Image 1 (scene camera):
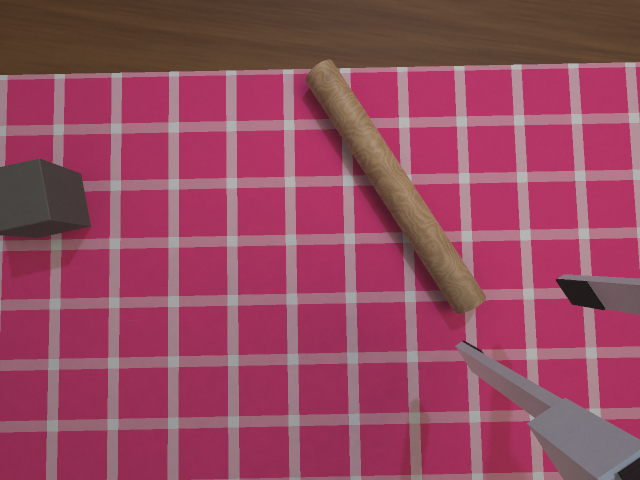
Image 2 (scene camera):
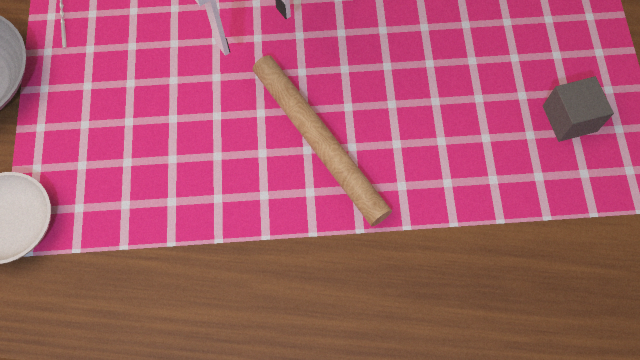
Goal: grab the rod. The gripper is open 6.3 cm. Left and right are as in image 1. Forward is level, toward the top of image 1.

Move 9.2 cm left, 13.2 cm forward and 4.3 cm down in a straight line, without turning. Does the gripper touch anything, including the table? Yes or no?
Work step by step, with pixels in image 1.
Path of the gripper's tip: (517, 322) to (349, 123)
Height above the table: 6.9 cm to 2.6 cm
Nothing is in the way.
Answer: No
